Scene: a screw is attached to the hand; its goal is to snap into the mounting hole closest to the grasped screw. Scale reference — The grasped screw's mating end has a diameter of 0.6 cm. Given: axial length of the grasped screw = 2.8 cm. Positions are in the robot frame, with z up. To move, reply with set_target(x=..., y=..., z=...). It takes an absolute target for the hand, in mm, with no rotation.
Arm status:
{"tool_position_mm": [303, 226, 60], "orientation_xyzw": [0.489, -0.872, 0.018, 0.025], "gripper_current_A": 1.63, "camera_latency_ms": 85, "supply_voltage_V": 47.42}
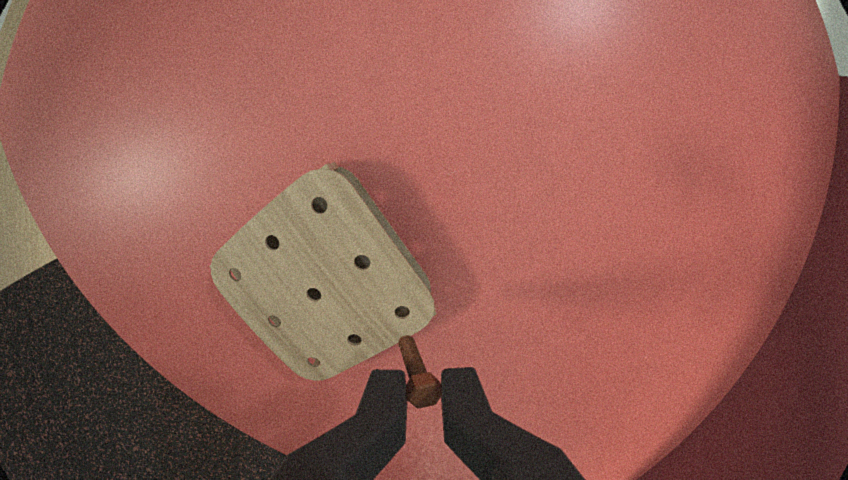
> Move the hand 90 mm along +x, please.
set_target(x=393, y=226, z=60)
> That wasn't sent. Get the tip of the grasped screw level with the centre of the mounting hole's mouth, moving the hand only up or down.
set_target(x=303, y=226, z=40)
